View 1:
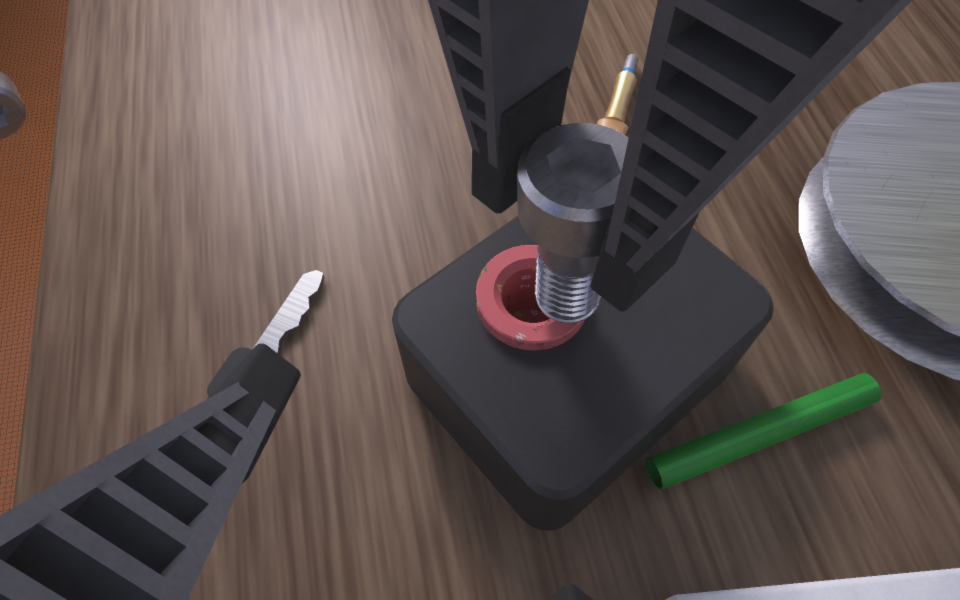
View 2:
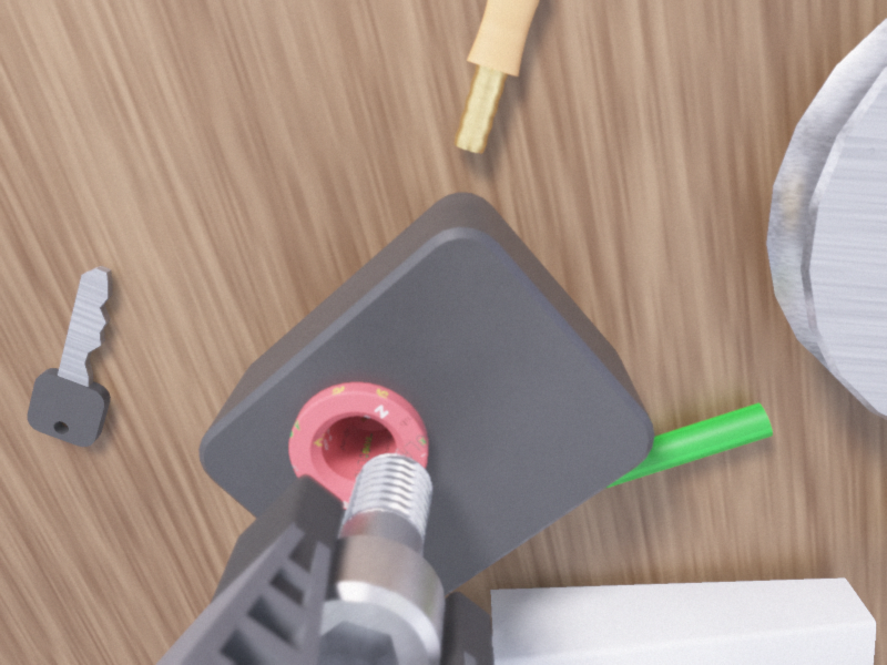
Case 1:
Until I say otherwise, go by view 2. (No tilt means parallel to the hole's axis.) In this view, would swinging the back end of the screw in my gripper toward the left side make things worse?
Yes
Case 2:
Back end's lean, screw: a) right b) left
b
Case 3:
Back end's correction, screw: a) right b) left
a
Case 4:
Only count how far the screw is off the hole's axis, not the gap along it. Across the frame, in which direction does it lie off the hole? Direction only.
right
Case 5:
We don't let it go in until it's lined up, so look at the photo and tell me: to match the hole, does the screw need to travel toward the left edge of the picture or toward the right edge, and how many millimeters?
Toward the left edge, 9 mm
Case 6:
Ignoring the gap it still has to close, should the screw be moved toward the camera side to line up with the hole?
Yes
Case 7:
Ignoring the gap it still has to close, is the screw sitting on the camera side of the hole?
No
